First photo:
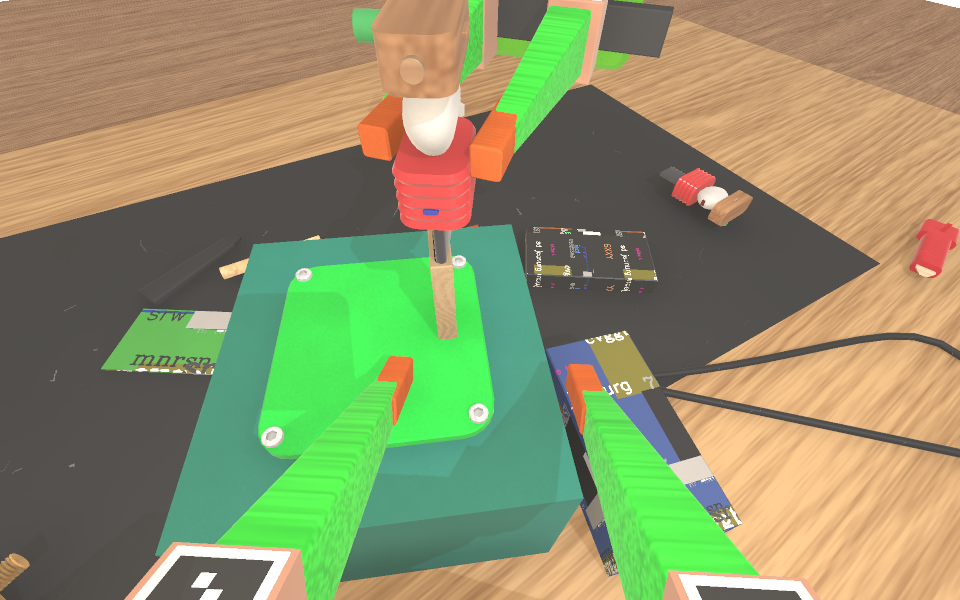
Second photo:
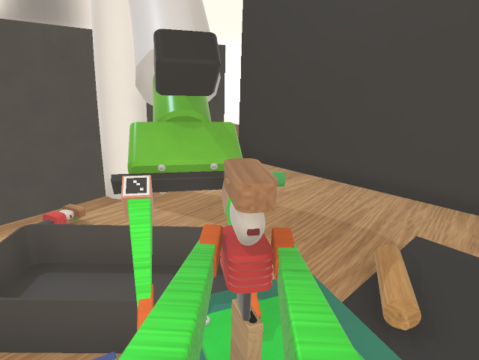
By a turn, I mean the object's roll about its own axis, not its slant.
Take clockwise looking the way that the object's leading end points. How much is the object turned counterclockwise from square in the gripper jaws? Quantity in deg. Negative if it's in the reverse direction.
14
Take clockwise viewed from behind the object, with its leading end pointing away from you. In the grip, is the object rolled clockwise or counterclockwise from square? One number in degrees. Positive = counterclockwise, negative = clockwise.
14
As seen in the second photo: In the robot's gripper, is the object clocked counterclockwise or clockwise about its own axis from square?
Counterclockwise
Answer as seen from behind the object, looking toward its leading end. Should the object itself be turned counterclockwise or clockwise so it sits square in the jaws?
Clockwise
